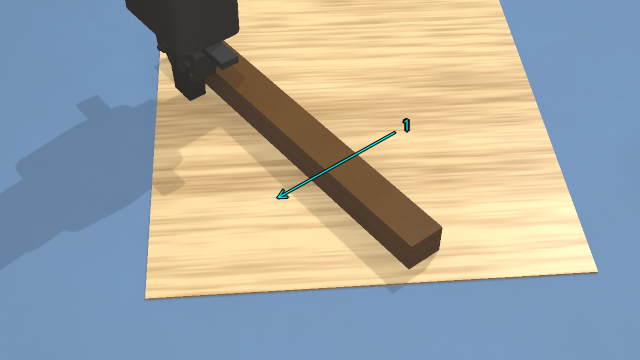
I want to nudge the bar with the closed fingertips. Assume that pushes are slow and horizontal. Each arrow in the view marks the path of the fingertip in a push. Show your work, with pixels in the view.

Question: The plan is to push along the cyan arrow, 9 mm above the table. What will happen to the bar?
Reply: Center of mass: [291, 130]
Path: [394, 132] to [278, 197]
Looking along the push, its line passes 44 mm left of the center of mass.
Pushing on the left turns it clockwise.
Answer: It slides, and turns clockwise by about 25° (seen from above).
